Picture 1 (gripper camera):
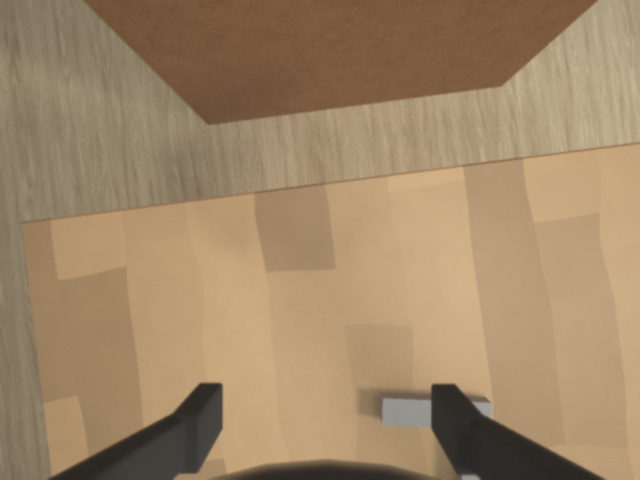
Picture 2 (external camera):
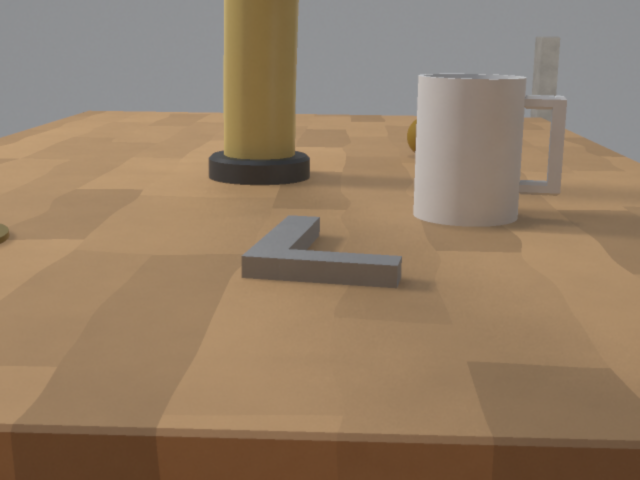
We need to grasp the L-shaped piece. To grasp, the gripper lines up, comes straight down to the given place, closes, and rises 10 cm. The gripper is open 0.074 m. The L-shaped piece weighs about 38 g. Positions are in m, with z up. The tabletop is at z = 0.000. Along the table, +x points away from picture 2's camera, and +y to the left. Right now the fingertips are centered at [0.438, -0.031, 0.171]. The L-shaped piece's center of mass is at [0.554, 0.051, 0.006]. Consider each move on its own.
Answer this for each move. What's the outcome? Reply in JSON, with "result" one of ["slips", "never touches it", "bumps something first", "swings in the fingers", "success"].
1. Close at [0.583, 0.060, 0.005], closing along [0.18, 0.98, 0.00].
{"result": "success"}
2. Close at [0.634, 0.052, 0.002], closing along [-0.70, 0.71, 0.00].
{"result": "slips"}
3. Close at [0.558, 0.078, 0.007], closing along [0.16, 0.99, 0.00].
{"result": "success"}
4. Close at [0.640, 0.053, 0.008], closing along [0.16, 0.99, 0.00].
{"result": "never touches it"}
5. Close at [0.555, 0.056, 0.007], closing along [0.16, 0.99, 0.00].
{"result": "success"}
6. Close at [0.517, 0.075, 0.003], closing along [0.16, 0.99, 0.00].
{"result": "bumps something first"}
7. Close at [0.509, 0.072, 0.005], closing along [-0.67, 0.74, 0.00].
{"result": "bumps something first"}
